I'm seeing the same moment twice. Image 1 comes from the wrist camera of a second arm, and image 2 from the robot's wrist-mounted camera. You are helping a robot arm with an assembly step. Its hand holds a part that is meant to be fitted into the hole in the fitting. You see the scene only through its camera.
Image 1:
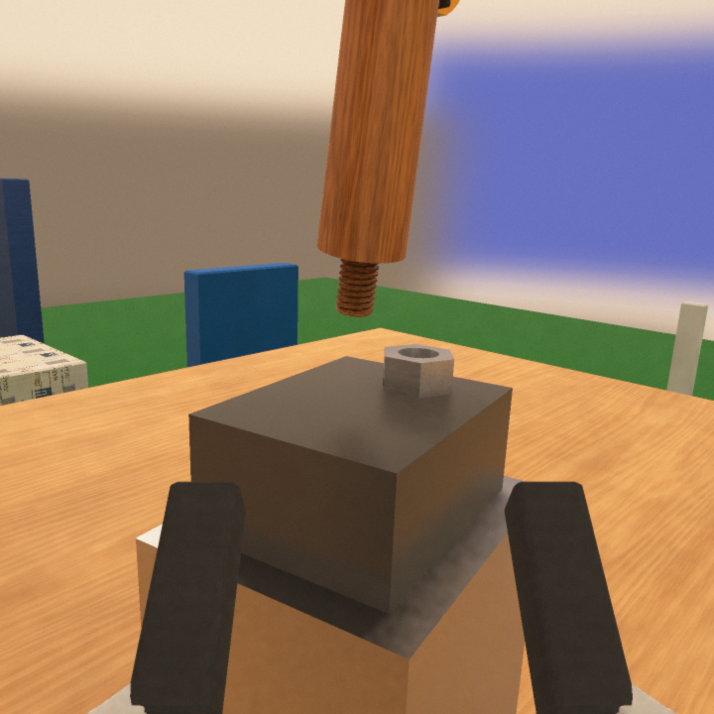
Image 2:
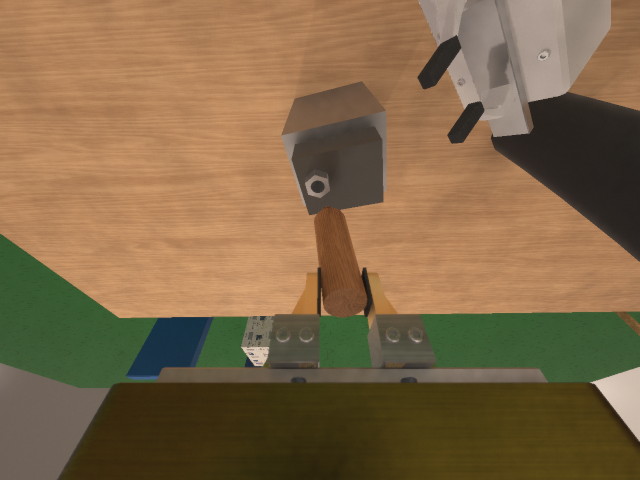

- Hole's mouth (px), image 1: [418, 352]
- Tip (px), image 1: [354, 310]
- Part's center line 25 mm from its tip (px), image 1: [365, 213]
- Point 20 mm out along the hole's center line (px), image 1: [423, 273]
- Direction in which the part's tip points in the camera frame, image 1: [-0.12, 0.91, 0.41]
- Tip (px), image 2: [327, 211]
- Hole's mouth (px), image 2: [317, 186]
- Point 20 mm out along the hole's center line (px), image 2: [317, 202]
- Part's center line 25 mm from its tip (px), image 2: [331, 228]
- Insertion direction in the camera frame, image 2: [0.00, -0.69, 0.72]
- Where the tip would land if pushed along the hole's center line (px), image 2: [327, 204]
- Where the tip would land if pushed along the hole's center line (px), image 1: [352, 345]

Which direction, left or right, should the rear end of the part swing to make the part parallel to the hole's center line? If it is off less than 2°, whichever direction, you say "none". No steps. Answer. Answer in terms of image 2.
Left

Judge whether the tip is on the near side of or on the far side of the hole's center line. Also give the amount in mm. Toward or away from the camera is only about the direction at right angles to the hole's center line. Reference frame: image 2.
Far side, 16 mm

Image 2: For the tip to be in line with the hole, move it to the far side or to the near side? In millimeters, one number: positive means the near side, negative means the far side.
16

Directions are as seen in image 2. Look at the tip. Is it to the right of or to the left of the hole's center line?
Right

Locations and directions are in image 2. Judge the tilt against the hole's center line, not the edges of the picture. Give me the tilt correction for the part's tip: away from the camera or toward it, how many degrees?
Toward the camera, 10°

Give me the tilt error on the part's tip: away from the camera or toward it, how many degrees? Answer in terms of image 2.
Away from the camera, 10°

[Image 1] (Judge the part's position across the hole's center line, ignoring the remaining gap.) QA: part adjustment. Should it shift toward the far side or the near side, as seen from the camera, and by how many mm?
Near side, 4 mm

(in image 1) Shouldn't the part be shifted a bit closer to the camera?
Yes

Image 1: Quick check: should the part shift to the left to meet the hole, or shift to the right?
It should shift to the right.

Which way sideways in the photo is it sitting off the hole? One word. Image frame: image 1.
left
